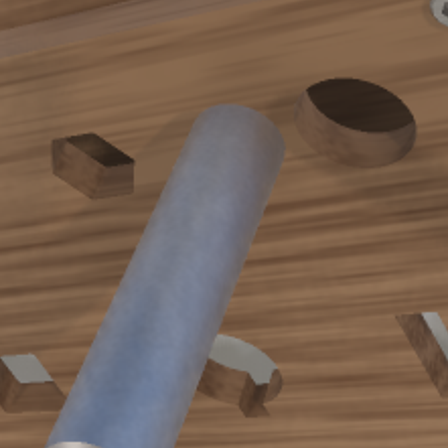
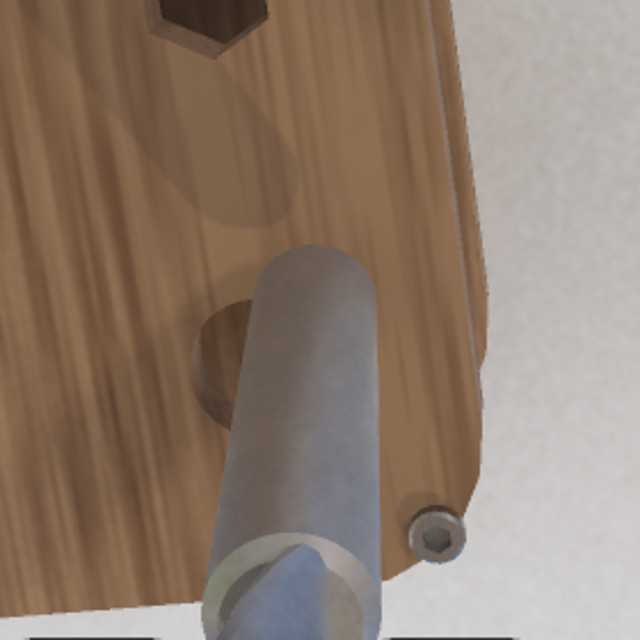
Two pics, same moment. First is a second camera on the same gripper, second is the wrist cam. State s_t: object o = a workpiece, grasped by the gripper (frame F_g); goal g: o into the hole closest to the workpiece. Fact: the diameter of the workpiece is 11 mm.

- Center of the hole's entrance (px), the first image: [354, 124]
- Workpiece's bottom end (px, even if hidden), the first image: [240, 136]
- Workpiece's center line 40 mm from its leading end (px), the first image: [133, 391]
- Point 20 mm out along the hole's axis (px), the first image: [318, 249]
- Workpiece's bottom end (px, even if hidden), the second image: [315, 298]
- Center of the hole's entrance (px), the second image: [263, 370]
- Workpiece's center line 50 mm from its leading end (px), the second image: [292, 602]
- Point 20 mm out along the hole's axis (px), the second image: [229, 466]
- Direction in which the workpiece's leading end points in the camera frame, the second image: [0.00, -0.22, 0.98]
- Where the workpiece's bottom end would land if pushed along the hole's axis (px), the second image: [324, 268]
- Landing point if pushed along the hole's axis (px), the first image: [256, 92]
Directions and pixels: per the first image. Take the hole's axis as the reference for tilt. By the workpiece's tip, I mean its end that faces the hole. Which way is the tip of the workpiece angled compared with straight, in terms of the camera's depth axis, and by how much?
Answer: Away from the camera, 5°
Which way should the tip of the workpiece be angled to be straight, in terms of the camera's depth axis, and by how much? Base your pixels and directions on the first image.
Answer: Toward the camera, 5°
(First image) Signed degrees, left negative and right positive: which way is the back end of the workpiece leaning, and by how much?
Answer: -2°
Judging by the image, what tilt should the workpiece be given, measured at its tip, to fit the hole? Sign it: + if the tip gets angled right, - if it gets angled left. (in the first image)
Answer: -2°
